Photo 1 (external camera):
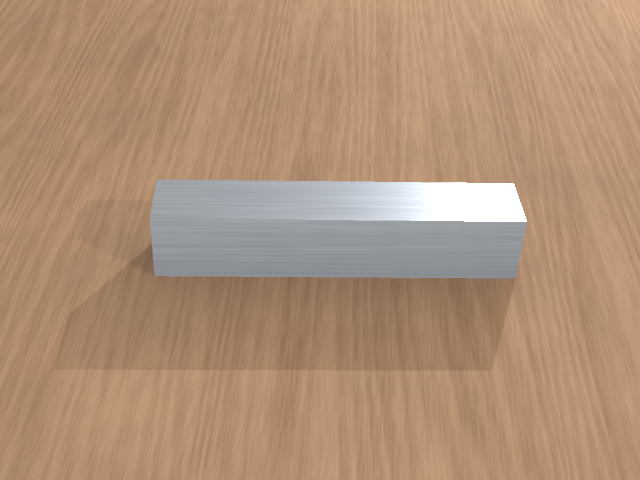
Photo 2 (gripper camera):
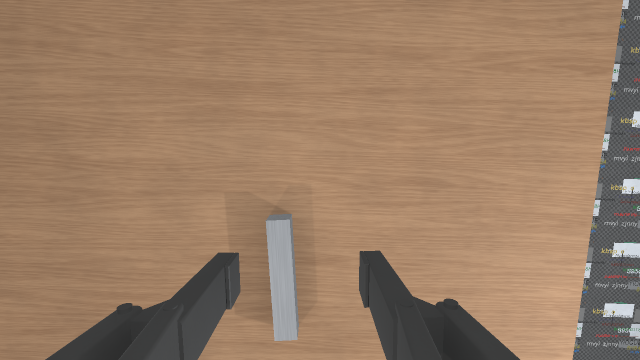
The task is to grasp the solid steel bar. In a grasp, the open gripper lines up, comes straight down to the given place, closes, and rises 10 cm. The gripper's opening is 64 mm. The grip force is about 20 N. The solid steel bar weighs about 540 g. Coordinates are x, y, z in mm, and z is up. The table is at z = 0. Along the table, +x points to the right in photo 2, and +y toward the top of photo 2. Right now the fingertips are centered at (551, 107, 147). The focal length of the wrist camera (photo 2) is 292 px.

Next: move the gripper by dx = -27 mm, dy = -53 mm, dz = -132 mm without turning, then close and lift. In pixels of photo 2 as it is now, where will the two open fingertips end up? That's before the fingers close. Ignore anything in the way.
(249, 266) and (313, 265)

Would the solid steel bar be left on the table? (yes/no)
no
